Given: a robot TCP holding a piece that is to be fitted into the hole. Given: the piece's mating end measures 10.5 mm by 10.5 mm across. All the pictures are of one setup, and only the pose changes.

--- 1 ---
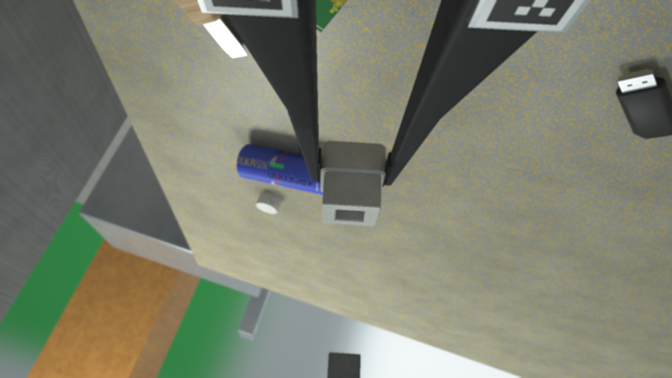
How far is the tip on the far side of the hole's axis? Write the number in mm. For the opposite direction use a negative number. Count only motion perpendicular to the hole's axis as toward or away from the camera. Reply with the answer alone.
0.0
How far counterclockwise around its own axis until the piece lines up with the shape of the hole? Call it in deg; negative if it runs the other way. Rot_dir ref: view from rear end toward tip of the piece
0
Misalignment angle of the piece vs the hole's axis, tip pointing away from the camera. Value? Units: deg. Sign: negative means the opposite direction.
0
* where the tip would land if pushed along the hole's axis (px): (350, 215)

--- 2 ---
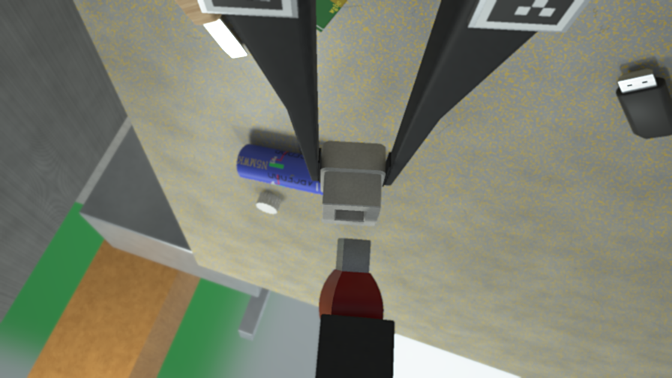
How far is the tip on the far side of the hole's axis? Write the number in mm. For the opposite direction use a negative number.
6.5
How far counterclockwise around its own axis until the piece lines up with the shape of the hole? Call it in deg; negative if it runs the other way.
12
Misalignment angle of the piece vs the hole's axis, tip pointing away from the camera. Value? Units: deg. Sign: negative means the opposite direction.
-16
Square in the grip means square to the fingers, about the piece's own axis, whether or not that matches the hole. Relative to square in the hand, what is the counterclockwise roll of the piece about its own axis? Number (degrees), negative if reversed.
-12
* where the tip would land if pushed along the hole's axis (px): (354, 221)

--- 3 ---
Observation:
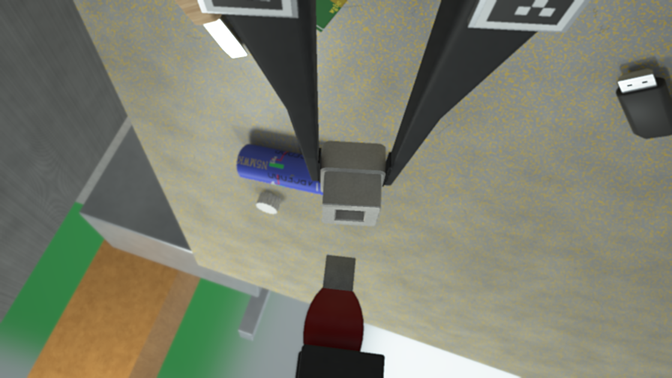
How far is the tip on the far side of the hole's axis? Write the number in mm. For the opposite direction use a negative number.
-0.1
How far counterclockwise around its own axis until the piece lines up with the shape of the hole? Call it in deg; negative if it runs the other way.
0
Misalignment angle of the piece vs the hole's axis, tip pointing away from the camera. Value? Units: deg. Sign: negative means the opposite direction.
0
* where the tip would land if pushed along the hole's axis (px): (342, 215)

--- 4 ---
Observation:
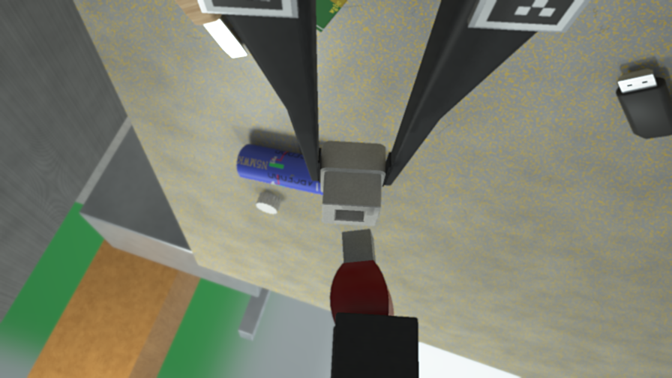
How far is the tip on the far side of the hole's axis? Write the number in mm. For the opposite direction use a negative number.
-0.4
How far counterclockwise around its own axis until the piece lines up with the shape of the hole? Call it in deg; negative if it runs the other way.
-12
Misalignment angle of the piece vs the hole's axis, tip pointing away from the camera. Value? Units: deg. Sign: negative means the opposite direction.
2
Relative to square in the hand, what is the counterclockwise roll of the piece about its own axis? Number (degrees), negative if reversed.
12
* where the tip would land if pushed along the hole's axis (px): (358, 215)
